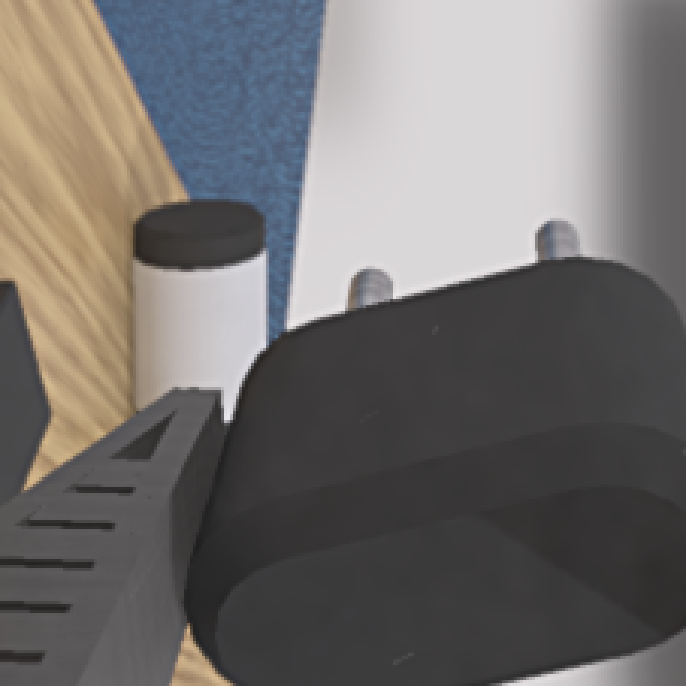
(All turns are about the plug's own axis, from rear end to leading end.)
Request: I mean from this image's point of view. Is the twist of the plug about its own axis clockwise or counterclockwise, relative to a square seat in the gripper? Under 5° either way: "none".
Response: Counterclockwise
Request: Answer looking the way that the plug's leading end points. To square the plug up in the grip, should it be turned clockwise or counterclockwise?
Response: Clockwise
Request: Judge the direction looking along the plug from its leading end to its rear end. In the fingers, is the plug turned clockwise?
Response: Yes
